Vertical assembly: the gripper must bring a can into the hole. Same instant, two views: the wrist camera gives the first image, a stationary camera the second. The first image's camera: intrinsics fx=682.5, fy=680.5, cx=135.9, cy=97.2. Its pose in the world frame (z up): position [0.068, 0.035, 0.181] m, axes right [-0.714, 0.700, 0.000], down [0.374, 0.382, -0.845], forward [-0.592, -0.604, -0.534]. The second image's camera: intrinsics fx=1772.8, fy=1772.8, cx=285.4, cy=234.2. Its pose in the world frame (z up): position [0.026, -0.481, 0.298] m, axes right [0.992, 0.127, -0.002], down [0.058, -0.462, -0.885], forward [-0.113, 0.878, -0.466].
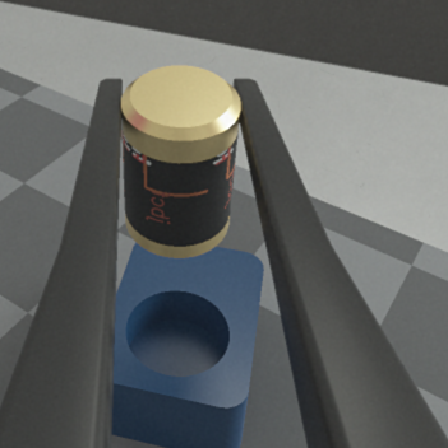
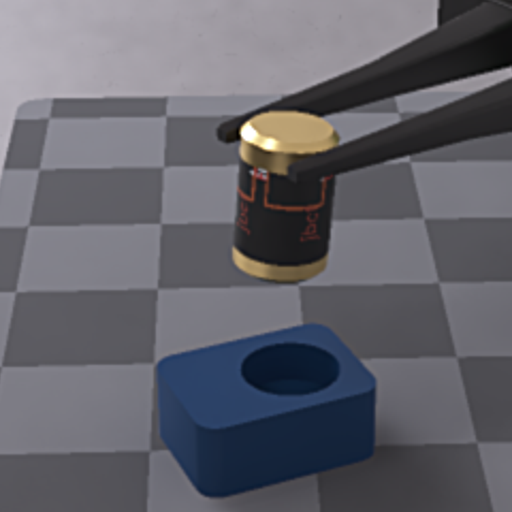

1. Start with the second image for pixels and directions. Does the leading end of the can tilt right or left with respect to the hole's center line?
Left

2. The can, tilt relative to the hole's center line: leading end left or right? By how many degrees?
Left, 5°

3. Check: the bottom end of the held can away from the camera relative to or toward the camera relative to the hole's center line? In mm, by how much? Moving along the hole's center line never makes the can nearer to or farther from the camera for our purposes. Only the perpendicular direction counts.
Toward, 4 mm

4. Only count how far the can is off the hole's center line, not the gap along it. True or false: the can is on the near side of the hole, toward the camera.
True

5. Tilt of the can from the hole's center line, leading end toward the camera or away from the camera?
Toward
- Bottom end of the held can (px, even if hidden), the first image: [176, 222]
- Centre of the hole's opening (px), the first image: [177, 330]
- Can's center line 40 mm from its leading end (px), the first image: [180, 100]
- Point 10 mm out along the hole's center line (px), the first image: [178, 306]
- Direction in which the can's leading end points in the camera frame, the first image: [0.01, 0.79, 0.61]
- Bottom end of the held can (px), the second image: [279, 265]
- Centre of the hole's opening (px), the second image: [290, 368]
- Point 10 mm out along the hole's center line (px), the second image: [290, 339]
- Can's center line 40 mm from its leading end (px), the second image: [290, 132]
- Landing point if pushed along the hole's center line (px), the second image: [279, 375]
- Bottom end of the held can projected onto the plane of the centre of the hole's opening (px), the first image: [172, 317]
